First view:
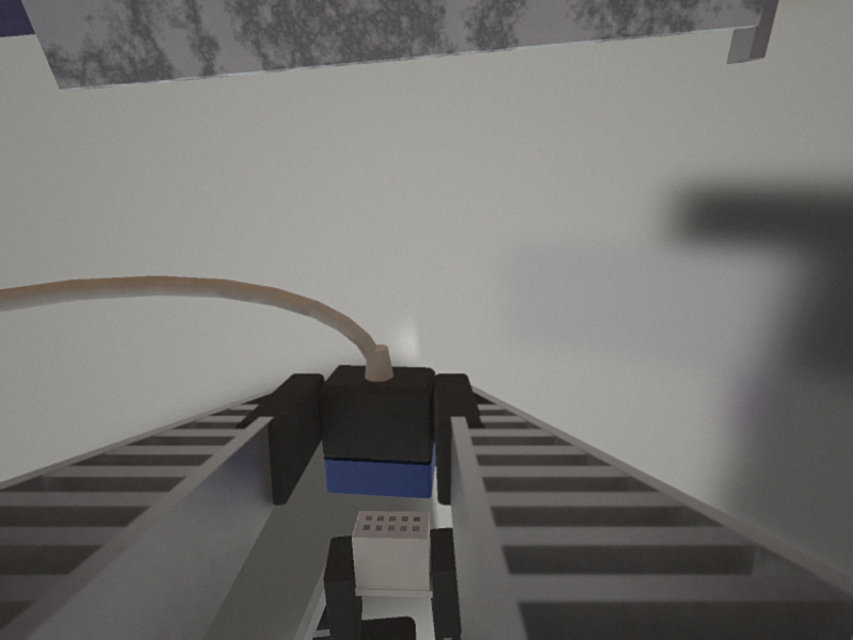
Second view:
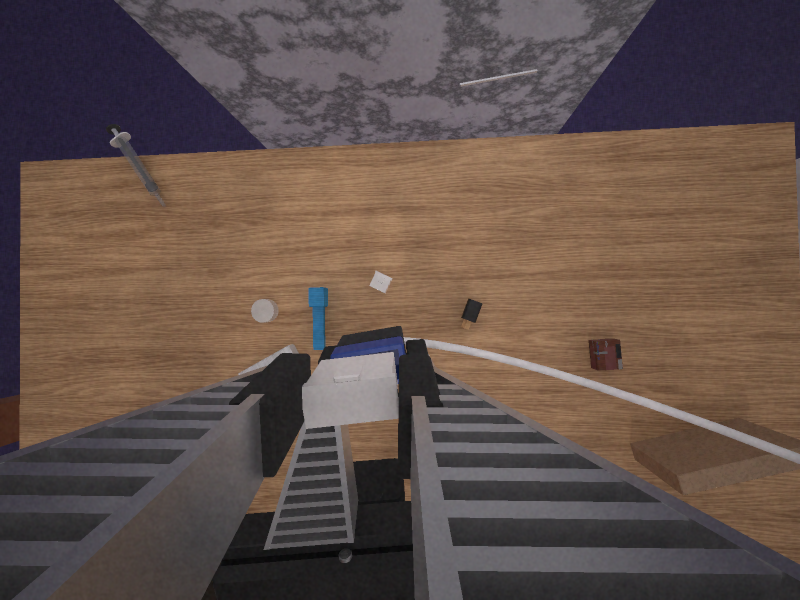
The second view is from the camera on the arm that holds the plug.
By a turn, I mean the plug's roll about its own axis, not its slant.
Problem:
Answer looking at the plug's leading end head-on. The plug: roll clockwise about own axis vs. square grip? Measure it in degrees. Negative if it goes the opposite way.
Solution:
7.5

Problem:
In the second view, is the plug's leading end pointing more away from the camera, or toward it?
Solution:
Away
